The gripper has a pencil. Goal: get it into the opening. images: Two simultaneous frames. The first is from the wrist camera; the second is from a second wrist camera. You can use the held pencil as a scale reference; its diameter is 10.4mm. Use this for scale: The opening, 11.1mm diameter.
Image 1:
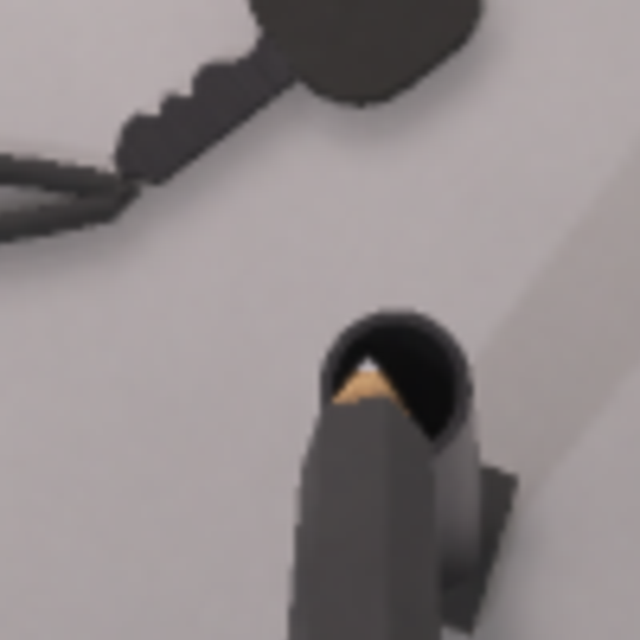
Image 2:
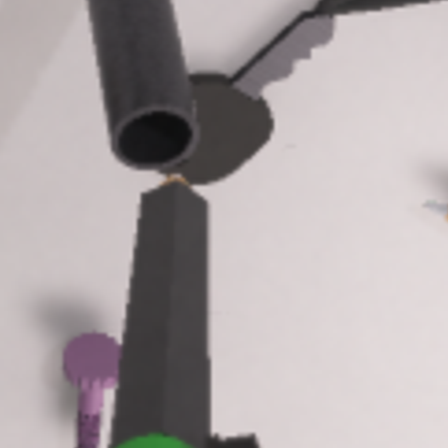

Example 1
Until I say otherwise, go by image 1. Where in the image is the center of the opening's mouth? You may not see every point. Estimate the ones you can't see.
(395, 387)
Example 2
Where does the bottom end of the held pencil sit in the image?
(368, 368)
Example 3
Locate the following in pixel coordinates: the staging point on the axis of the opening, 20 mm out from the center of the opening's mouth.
(383, 325)
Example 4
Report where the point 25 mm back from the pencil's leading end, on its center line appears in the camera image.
(366, 478)
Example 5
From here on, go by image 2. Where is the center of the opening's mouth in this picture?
(155, 138)
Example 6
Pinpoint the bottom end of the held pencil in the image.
(175, 176)
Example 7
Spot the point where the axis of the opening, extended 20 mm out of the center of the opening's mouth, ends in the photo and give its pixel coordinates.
(173, 239)
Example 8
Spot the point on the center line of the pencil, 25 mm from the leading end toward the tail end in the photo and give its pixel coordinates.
(171, 226)
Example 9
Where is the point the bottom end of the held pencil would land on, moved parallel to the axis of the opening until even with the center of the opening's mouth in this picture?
(166, 132)
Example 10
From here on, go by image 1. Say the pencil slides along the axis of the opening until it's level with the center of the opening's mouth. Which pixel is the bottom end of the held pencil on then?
(374, 395)
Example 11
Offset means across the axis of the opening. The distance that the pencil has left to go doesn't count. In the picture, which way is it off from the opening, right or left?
left
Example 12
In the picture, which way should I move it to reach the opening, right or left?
right
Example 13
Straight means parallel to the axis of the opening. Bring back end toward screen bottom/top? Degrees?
Toward screen top, 33°
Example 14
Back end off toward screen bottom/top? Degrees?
Toward screen bottom, 33°
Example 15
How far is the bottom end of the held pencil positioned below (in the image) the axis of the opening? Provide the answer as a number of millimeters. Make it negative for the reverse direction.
1
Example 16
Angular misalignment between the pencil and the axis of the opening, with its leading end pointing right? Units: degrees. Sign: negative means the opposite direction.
-2
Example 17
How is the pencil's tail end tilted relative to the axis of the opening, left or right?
right
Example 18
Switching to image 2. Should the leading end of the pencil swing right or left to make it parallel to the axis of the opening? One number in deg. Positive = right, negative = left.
-4
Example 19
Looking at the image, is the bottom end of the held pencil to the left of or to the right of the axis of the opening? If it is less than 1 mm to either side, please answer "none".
right
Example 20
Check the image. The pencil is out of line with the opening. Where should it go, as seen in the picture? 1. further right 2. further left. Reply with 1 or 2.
2
